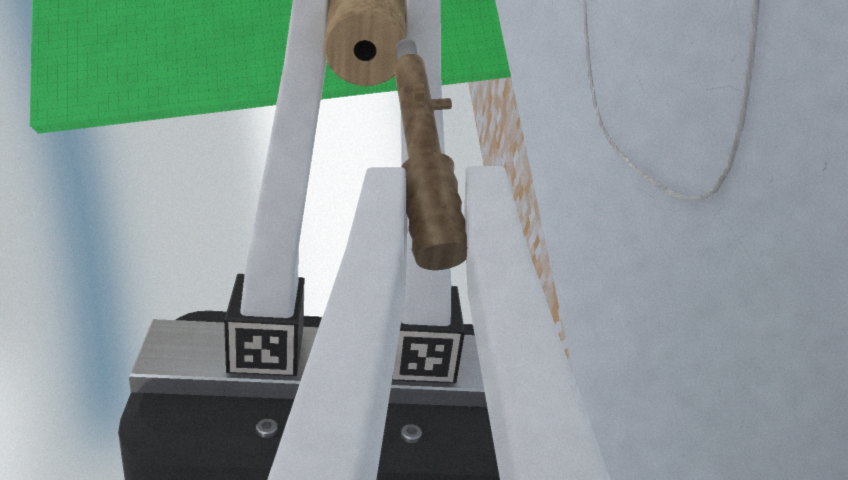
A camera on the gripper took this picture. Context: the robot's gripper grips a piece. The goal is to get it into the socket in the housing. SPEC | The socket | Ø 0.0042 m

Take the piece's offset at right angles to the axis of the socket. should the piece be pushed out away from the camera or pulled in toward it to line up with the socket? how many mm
pushed out away from the camera, 1 mm

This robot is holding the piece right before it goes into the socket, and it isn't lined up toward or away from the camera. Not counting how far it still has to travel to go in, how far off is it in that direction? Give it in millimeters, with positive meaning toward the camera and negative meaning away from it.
+1 mm

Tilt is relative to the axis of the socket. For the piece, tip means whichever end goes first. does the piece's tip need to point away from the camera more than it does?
yes

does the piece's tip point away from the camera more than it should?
no

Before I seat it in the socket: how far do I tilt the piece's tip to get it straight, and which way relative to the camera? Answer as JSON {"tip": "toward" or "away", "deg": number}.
{"tip": "away", "deg": 19}

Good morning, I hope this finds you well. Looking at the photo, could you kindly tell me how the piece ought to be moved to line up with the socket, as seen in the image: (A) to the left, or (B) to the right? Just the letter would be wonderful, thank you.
A

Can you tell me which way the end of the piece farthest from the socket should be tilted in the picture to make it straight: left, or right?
Left

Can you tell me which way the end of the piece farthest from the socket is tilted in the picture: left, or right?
Right
